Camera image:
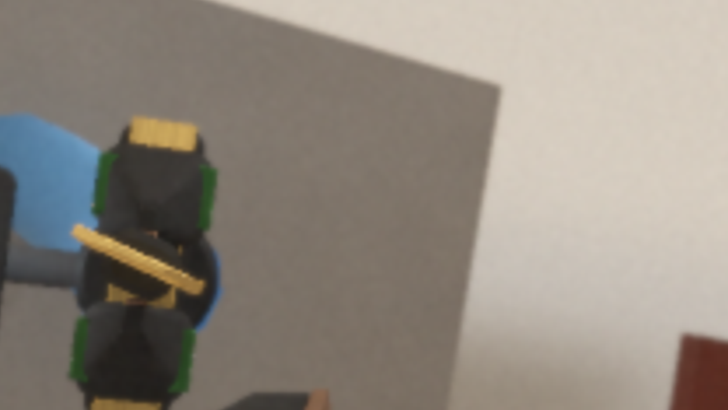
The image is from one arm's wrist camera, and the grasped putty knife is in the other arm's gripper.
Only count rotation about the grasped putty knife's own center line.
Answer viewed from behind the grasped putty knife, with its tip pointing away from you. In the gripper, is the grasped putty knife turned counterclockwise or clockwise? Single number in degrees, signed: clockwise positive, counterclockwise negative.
-18
